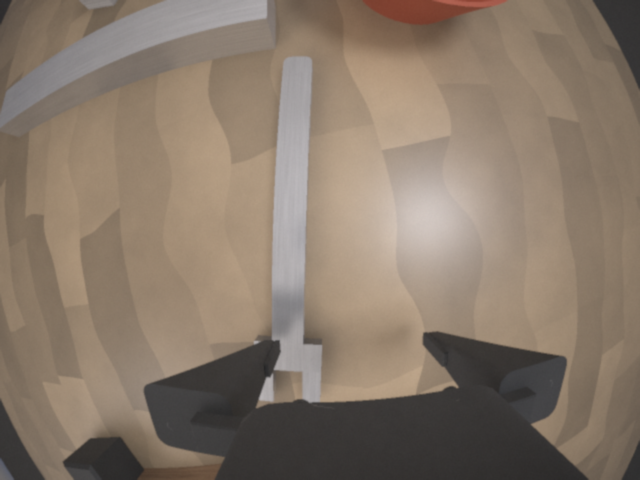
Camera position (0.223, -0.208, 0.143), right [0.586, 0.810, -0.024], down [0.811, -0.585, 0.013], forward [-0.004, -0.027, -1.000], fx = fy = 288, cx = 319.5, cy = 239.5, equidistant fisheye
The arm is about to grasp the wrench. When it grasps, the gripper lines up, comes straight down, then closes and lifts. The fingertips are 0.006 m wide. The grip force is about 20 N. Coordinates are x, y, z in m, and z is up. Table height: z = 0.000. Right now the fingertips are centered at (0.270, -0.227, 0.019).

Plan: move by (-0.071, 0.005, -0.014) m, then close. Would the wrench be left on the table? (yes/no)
no

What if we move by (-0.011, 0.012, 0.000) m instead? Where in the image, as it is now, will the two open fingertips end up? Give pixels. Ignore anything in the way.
(286, 312) and (431, 304)

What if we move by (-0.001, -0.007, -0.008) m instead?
(270, 346) and (404, 340)

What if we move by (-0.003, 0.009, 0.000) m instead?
(293, 330) and (435, 322)
